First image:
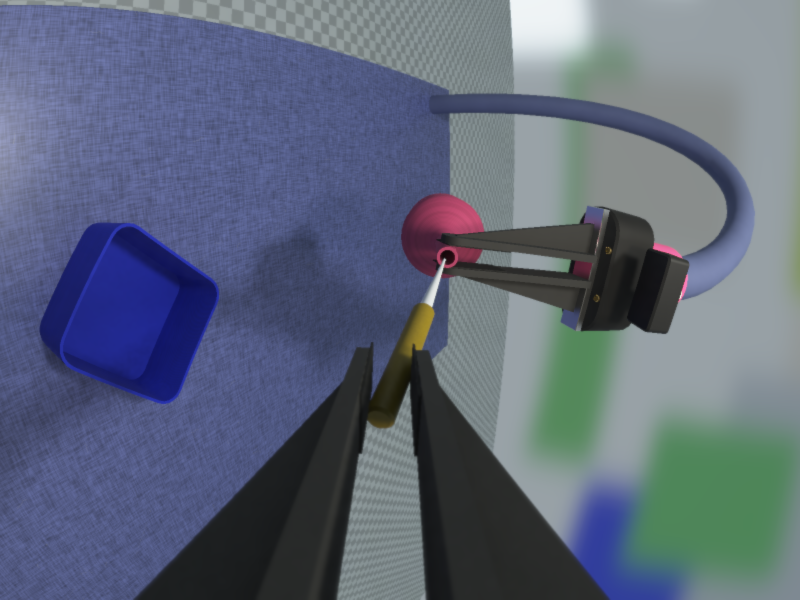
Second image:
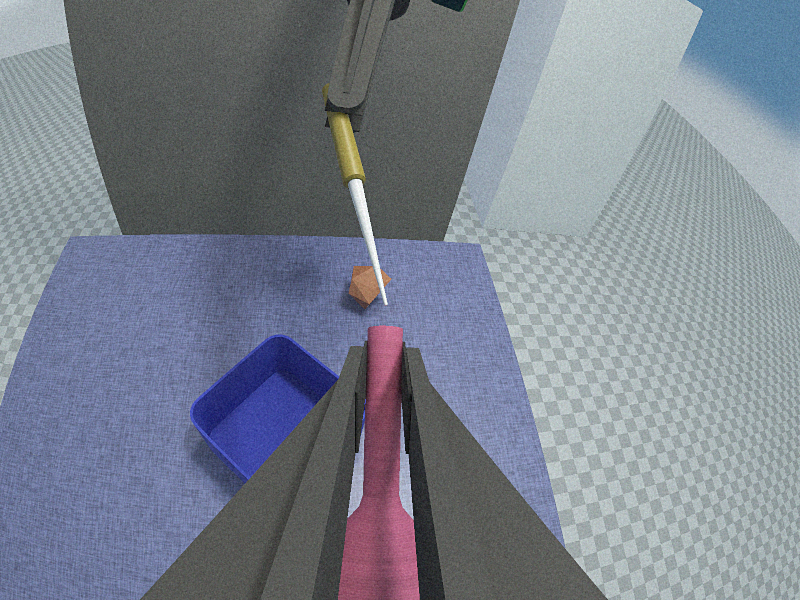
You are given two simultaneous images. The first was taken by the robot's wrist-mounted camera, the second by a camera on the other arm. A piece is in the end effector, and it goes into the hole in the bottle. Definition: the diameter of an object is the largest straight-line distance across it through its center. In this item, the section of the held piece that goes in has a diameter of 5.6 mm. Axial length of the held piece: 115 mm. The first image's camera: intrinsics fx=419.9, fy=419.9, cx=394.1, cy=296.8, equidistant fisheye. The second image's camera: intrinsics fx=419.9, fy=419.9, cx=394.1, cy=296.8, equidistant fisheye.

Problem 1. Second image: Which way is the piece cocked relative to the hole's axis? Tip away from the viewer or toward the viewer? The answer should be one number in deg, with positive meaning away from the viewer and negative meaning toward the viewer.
-9

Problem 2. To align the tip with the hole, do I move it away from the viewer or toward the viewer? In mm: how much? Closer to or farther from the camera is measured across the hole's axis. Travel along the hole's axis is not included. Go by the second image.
1.9 mm toward

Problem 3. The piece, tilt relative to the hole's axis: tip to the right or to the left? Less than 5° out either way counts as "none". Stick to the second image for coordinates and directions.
right

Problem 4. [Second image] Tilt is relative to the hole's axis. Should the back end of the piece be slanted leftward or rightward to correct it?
It should be slanted rightward.
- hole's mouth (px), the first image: (447, 257)
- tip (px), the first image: (444, 259)
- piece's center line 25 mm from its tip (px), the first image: (435, 281)
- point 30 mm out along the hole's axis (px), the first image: (450, 268)
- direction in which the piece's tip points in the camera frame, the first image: [0.26, -0.48, 0.84]
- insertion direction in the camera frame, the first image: [0.08, -0.27, 0.96]
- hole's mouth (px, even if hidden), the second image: (385, 328)
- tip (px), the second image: (386, 305)
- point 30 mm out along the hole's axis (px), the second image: (387, 242)
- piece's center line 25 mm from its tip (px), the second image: (369, 242)
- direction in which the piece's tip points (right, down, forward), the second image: [0.24, 0.89, -0.38]
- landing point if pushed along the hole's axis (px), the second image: (385, 330)
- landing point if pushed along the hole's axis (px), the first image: (443, 256)
